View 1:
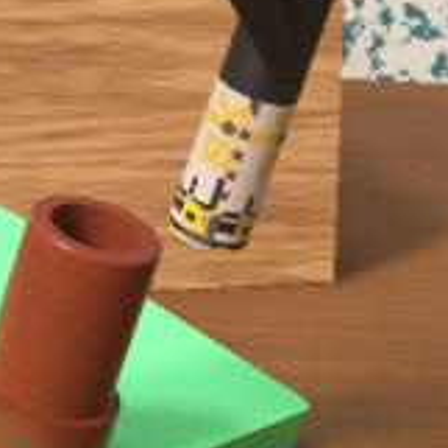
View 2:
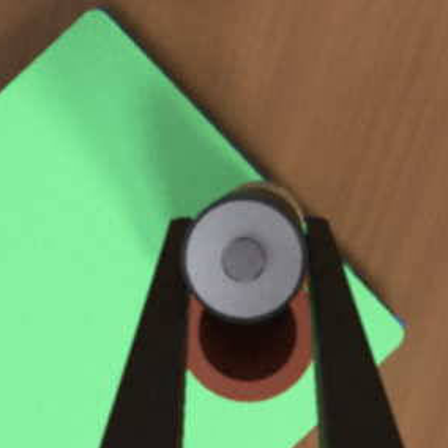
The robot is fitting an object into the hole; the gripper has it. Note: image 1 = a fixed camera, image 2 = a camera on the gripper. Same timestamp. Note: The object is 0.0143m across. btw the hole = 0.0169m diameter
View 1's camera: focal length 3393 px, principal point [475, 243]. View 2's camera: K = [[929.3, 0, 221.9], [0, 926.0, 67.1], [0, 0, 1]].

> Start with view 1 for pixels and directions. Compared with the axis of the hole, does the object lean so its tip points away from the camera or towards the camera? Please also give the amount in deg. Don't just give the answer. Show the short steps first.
If it were straight, the object would be seen about 66° from end-on
It's seen about 69° from end-on
Its back end leans 69 - 66 = 3° away from the camera, so its tip points towards the camera
Answer: towards, 3 deg
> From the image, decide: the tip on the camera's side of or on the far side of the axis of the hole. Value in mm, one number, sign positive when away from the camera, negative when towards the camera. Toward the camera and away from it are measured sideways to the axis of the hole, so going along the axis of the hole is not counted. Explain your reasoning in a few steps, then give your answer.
View 1: tip at [206, 235], hole at [97, 227]
View 2: tip at [259, 223], hole at [247, 331]
Let g be the gap along the axis, d the offset away from view 1's camera, and s the offset to the right in view 1
s ≈ 18.2 mm
In view 1 it looks 4.7 mm out along the axis: 0.91 g + 0.41 d - 0.01 s = 4.7
In view 2 it looks 2.0 mm across the axis (right is positive): -0.96 d + 0.28 s = 2.0
Solving: g = 3.9 mm, d = 3.2 mm
Answer: 3.2
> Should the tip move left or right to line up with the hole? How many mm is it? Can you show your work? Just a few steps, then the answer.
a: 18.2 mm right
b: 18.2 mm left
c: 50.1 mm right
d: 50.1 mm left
Tip at [206, 235], hole at [97, 227]
Gap along the axis ≈ 3.7 mm
Pushed straight in, it lands at [199, 254]
Its miss has a component of 105.7 px right
Scale that way ≈ 5.8 px/mm
Offset = 105.7 / 5.8 = 18.2 mm
Answer: b
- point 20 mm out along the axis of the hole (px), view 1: [131, 125]
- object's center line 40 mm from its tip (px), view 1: [279, 26]
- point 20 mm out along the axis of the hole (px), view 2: [247, 361]
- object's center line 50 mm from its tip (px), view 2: [243, 258]
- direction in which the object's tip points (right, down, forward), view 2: [0.08, 0.09, 0.99]
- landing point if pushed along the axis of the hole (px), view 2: [259, 221]
